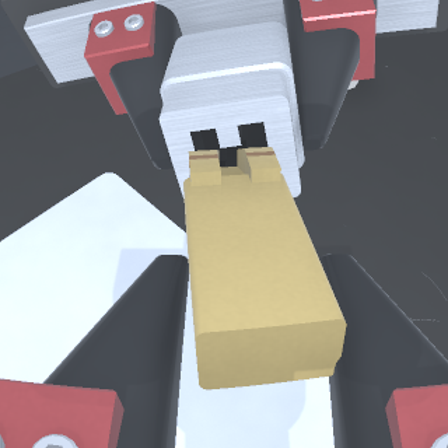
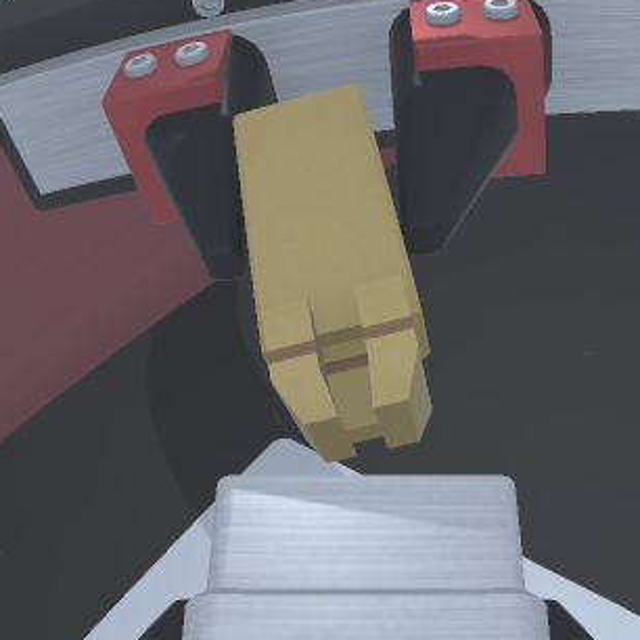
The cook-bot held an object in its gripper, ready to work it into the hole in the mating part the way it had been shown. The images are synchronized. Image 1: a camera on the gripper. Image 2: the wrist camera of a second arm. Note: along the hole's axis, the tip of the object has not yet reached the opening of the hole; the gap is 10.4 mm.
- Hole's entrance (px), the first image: [233, 157]
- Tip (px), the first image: [228, 175]
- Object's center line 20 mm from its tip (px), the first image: [242, 235]
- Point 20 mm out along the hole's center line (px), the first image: [229, 225]
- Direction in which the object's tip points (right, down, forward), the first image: [-0.14, -0.44, 0.89]
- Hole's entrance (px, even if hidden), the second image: [366, 543]
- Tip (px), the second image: [364, 433]
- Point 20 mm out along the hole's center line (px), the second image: [366, 378]
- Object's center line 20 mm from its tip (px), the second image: [332, 272]
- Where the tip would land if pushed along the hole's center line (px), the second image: [364, 526]
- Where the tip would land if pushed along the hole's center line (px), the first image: [230, 142]
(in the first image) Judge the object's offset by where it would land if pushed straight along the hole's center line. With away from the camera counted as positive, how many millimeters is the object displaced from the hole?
-3 mm
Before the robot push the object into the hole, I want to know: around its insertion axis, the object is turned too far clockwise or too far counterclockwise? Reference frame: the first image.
Too far clockwise
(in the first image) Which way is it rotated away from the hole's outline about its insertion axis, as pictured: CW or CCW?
CW
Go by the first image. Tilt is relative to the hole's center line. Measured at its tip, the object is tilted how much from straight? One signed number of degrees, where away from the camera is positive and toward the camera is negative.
+11°
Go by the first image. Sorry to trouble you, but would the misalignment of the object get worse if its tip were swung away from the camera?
Yes
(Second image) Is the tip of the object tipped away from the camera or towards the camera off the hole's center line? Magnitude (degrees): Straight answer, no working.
9 deg away
